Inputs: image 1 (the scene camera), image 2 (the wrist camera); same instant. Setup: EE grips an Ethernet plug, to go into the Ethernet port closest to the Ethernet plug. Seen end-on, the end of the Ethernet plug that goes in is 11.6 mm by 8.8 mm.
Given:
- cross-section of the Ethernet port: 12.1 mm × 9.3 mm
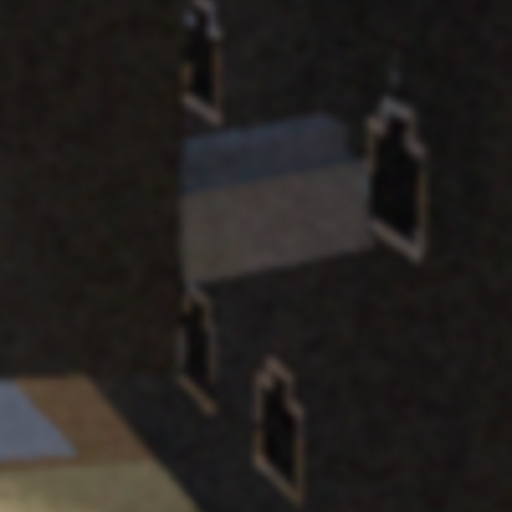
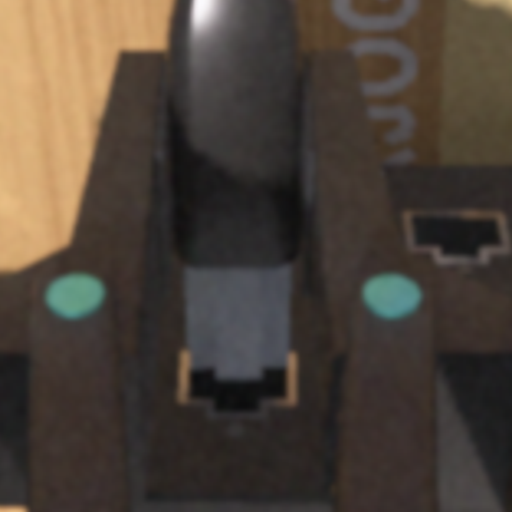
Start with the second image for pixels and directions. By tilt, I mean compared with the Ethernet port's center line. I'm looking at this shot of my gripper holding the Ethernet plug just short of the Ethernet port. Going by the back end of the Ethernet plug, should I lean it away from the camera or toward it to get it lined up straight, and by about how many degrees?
Toward the camera, 9°
